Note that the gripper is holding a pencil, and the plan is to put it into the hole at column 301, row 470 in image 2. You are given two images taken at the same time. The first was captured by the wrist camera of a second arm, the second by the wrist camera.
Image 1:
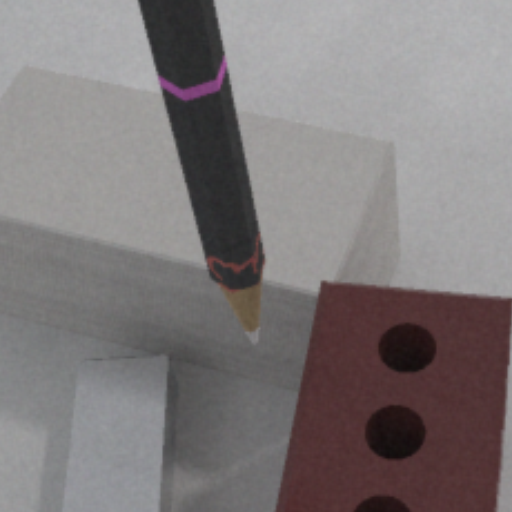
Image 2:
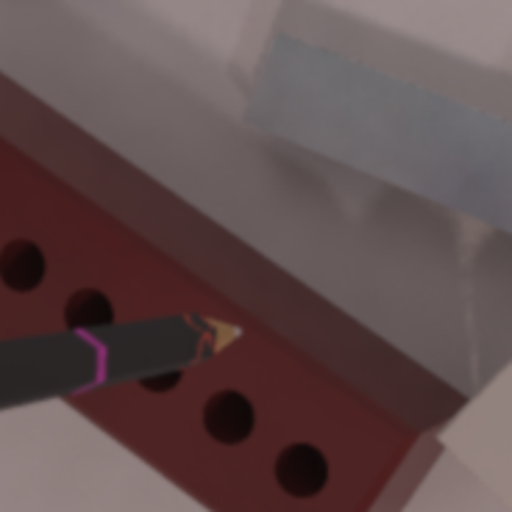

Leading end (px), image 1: (254, 342)
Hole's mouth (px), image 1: (407, 347)
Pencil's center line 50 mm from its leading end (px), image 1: (204, 121)
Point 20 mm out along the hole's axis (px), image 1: (403, 281)
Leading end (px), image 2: (238, 330)
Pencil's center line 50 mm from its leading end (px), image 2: (106, 356)
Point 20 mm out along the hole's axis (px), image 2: (264, 488)
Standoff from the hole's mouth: 25 mm
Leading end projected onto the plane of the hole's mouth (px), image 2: (287, 321)
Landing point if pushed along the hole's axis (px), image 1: (272, 420)
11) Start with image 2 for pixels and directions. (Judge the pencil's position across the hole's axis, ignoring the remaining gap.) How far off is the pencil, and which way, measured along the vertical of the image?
26 mm toward the top
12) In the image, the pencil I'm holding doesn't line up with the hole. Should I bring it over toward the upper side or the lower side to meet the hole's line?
lower
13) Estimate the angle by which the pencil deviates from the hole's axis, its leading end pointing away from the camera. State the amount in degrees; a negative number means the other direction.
0
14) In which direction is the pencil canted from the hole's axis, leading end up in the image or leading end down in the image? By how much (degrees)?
0°
